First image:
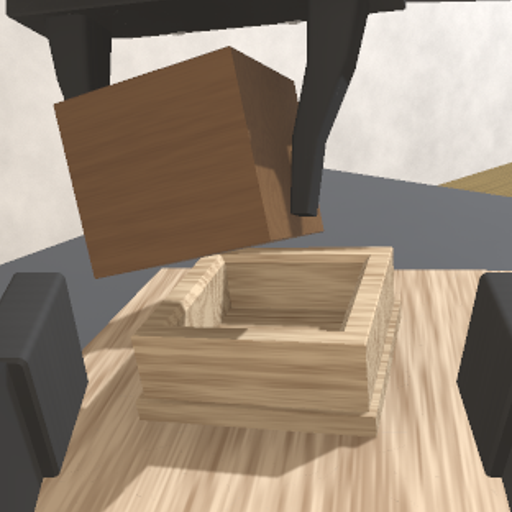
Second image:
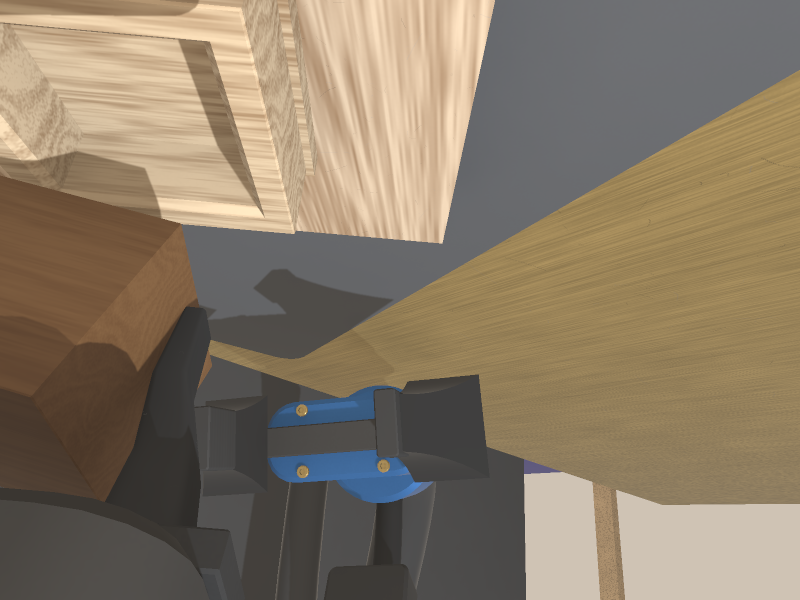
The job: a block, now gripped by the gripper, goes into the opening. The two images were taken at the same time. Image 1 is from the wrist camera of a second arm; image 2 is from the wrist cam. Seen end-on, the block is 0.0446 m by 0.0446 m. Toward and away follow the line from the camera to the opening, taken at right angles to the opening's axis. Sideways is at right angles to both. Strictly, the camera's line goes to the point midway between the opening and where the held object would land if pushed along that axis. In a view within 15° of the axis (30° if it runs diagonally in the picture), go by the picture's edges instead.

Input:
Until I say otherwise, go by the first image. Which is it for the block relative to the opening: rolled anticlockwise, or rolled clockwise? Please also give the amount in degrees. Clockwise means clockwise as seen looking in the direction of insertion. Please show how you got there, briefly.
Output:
Across its leading end, its midline runs from (142, 269) to (300, 235)
Matched to the opening, that would run from (141, 270) to (301, 235)
So it's rolled about 1° clockwise
=> 1° clockwise
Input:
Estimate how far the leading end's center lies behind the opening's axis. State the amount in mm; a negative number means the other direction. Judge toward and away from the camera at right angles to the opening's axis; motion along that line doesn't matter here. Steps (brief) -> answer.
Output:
The first image: leading end at (218, 253), opening at (273, 287)
The second image: leading end at (104, 277), opening at (116, 136)
Let g be the gap along the axis, d the offset away from the first image's camera, and s the offset to the right in the first image
s ≈ -13.6 mm
In the first image it looks 10.1 mm out along the axis: 0.91 g + 0.41 d + 0.02 s = 10.1
In the second image it looks 7.1 mm across the axis (right is positive): -0.8 d + 0.61 s = 7.1
Solving: g = 20.1 mm, d = -19.2 mm
=> -19.2
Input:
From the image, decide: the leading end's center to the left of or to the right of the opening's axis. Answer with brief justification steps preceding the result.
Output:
Leading end at (218, 253), opening at (273, 287)
Gap along the axis ≈ 20.2 mm
Pushed straight in, it lands at (229, 323)
Its miss has a component of 48.8 px to the left
Scale that way ≈ 3.58 px/mm
Offset = 48.8 / 3.58 = 13.6 mm
=> left
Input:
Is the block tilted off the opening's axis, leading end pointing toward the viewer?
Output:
yes
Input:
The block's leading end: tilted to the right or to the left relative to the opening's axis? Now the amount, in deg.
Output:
4° right
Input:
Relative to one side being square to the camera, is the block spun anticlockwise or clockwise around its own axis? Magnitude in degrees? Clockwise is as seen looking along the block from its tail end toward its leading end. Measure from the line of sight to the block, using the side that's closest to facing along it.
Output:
24° clockwise
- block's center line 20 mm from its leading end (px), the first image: (201, 174)
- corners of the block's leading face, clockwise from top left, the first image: (94, 279), (270, 241), (324, 231), (180, 262)
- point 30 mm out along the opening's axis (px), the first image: (261, 187)
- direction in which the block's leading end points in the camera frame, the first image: [0.21, 0.97, 0.11]
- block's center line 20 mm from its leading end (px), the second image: (42, 344)
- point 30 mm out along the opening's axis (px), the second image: (67, 269)
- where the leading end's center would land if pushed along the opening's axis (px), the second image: (130, 201)
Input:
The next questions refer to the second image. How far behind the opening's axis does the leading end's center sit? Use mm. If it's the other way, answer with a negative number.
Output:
22.8
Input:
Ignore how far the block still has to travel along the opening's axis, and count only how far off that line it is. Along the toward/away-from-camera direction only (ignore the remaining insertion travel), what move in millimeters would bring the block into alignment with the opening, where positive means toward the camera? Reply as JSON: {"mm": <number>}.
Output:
{"mm": 22.8}
